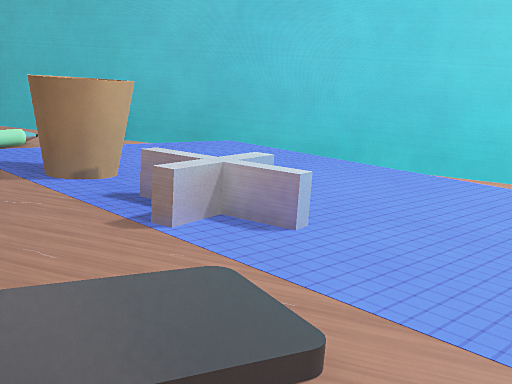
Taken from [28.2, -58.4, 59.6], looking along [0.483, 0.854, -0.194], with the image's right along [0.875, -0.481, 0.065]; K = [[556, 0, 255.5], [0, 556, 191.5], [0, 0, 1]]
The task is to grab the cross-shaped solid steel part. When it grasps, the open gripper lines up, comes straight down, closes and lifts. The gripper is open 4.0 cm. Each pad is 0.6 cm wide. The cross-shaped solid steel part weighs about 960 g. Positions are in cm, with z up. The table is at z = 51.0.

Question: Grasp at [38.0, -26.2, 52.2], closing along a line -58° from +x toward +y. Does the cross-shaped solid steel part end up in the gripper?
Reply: No.
